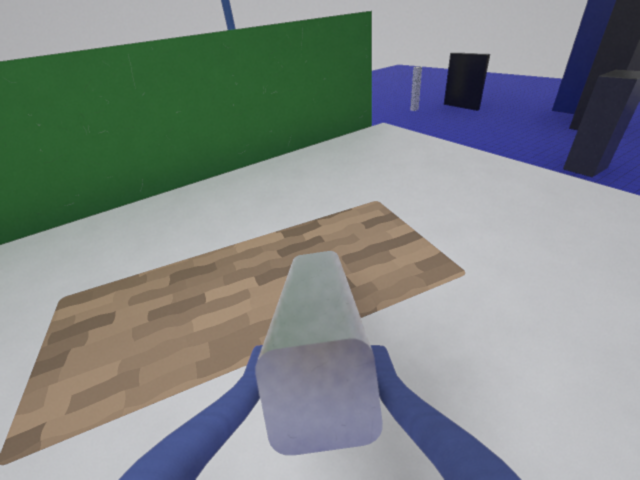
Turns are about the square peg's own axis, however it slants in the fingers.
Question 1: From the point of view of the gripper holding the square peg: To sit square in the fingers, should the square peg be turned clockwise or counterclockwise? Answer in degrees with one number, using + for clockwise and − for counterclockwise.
8.3
